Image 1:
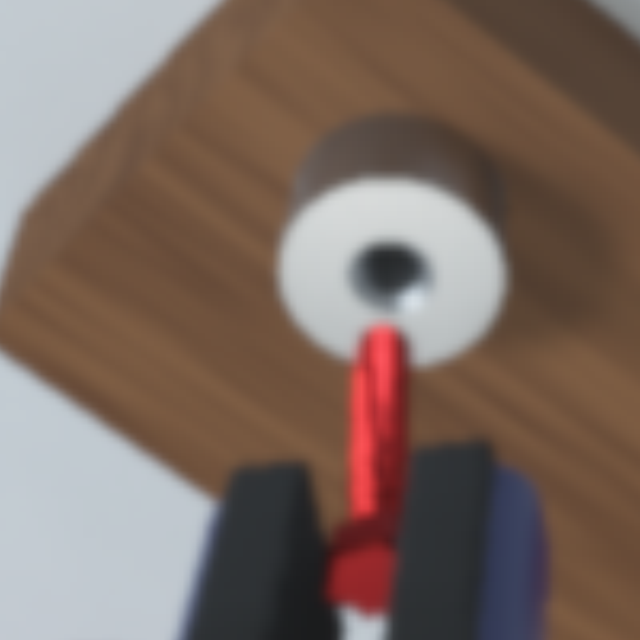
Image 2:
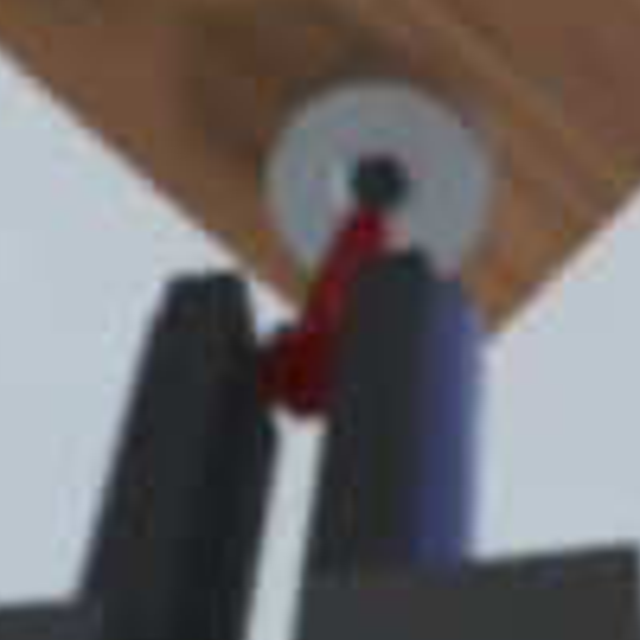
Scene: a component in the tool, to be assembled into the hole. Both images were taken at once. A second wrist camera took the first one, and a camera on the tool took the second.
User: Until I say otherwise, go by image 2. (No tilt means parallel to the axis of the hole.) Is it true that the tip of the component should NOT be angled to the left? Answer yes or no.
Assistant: no

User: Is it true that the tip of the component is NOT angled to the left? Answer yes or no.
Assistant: yes

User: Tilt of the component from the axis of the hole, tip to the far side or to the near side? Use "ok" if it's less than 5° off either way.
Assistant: ok
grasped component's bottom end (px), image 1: (384, 344)
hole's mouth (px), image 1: (391, 276)
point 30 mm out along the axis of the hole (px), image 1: (361, 535)
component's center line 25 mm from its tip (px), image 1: (375, 569)
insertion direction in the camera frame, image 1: [-0.07, -0.53, 0.84]
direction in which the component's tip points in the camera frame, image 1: [-0.11, -0.53, 0.84]
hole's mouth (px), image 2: (376, 189)
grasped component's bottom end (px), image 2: (364, 231)
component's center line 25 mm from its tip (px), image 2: (310, 370)
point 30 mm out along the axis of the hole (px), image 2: (334, 344)
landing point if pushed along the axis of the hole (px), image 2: (375, 190)
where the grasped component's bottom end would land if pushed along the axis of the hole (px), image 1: (392, 275)
